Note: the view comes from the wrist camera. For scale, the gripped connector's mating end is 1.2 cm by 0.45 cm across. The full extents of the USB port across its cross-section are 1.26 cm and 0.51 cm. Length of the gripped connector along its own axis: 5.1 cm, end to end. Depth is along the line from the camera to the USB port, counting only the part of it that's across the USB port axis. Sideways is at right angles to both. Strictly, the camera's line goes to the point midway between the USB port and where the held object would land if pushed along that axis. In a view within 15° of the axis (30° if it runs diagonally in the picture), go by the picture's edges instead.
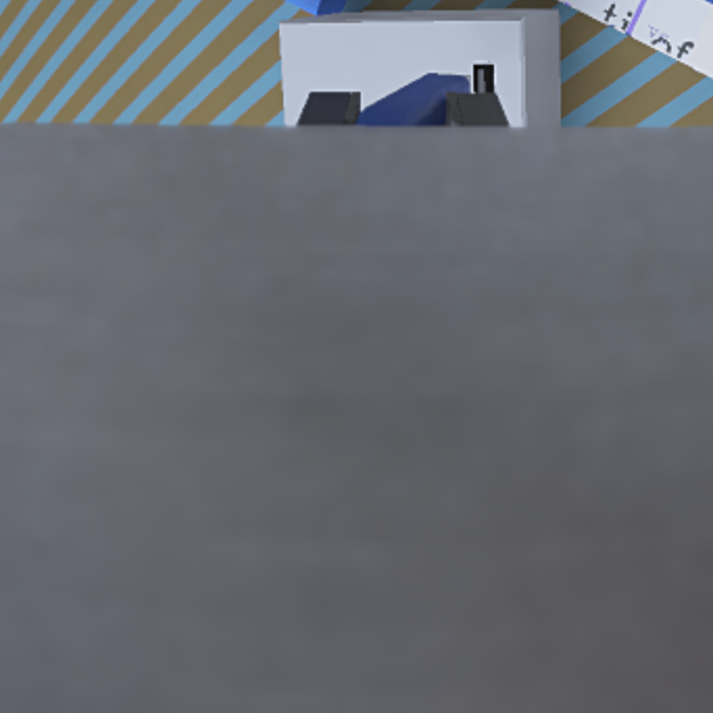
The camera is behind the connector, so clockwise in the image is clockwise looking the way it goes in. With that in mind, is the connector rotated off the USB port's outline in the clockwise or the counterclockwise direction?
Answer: It's rotated off in the clockwise direction.
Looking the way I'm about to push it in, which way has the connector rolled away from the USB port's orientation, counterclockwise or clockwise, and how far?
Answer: Clockwise, 4°.
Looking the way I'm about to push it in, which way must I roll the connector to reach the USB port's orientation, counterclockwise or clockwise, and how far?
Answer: Counterclockwise, 4°.
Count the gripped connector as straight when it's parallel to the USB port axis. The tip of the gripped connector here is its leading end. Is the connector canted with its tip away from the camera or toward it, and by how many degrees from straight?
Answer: Tip away from the camera, 4°
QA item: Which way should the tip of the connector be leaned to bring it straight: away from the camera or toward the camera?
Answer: The tip should be leaned 4° toward the camera.
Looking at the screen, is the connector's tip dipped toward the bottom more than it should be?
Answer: No
